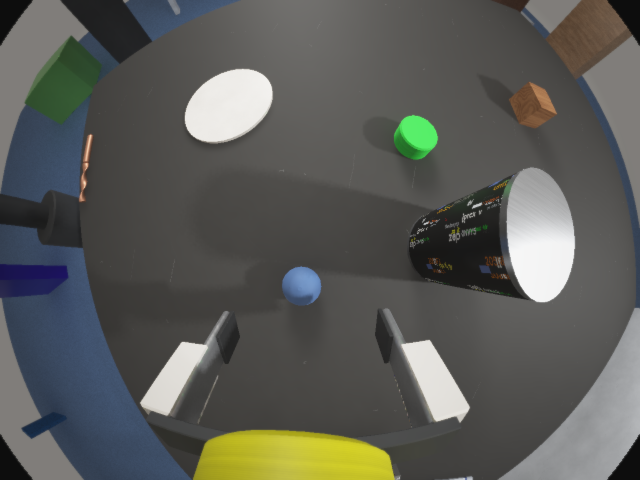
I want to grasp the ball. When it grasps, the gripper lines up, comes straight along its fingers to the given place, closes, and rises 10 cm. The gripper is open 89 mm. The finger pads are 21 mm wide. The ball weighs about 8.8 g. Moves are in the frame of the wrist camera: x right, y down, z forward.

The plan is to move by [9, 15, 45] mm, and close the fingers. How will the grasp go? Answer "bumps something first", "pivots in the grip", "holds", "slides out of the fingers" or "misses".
misses

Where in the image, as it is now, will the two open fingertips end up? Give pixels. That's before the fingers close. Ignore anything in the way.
[266, 322] and [373, 319]

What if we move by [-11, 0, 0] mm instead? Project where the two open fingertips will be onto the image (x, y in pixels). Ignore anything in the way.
[221, 322] and [358, 323]

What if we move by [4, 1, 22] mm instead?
[252, 315] and [375, 312]
